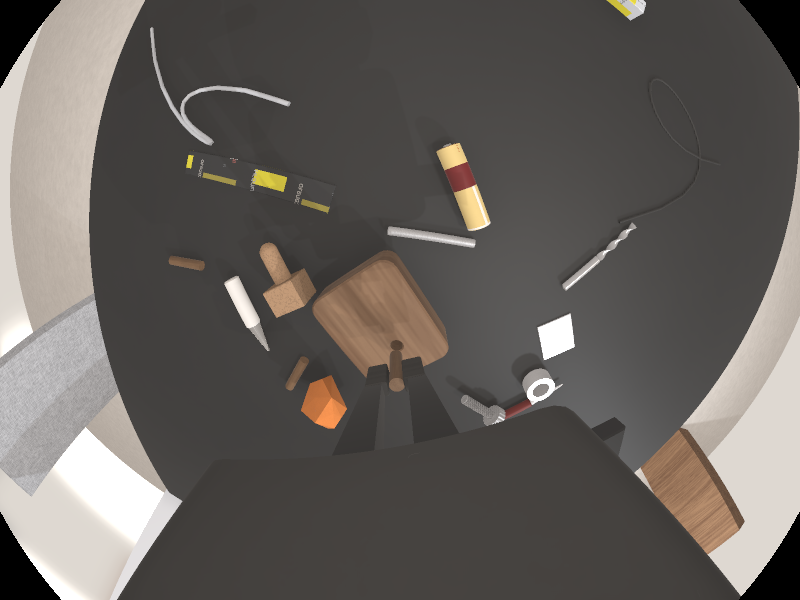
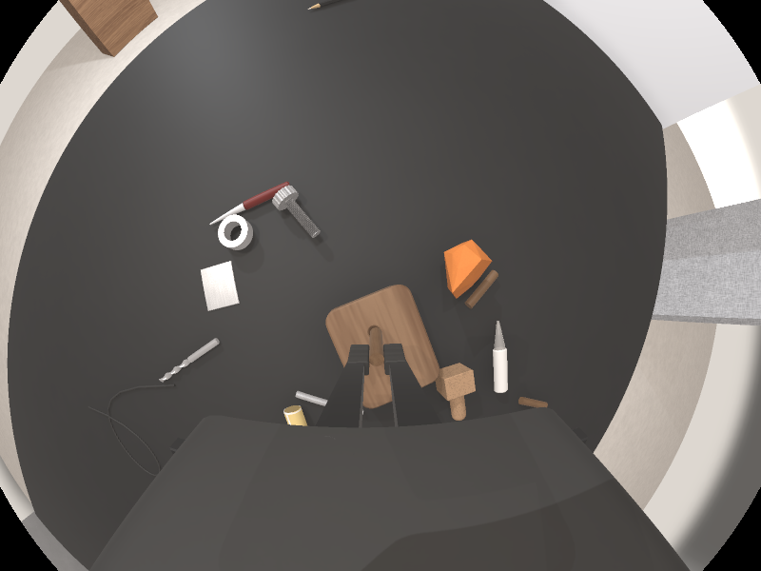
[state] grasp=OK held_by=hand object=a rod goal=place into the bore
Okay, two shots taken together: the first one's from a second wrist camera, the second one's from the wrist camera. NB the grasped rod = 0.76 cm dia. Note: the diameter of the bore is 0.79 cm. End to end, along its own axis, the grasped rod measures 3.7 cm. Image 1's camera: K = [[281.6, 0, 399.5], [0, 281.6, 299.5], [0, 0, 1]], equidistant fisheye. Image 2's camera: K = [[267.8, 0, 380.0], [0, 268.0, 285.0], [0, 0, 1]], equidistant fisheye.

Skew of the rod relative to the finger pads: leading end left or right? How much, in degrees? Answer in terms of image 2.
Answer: 0 degrees

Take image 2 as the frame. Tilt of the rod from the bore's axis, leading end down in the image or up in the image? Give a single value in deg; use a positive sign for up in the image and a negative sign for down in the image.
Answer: 12

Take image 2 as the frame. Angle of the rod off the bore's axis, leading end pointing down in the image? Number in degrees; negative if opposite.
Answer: -12

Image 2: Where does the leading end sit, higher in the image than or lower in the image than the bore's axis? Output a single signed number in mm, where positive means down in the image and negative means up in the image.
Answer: -0.7

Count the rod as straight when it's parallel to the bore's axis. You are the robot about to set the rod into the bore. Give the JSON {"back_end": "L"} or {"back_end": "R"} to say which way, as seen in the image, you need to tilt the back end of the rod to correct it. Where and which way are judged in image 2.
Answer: {"back_end": "R"}

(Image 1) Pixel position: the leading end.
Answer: (396, 355)

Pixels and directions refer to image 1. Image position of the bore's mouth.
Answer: (396, 346)

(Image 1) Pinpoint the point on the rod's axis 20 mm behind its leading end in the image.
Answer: (396, 369)

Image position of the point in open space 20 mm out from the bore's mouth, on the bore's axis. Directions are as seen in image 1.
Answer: (394, 365)

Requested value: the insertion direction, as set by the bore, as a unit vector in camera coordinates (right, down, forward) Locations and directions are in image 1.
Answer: [0.05, -0.41, 0.91]

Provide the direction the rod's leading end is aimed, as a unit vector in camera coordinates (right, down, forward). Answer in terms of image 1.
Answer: [-0.02, -0.18, 0.98]

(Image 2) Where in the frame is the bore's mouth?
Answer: (374, 332)

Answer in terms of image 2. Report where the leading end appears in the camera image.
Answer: (375, 333)

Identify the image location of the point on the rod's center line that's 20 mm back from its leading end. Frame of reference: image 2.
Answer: (376, 345)

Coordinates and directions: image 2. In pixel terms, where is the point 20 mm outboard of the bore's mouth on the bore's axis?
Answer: (378, 336)

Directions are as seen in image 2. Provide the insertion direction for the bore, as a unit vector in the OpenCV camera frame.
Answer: [-0.15, 0.03, 0.99]

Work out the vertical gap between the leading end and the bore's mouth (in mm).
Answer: 9.7

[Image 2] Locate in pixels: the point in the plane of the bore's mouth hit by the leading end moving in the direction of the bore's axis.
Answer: (374, 330)

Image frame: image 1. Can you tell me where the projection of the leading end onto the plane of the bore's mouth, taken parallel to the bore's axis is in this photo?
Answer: (397, 346)
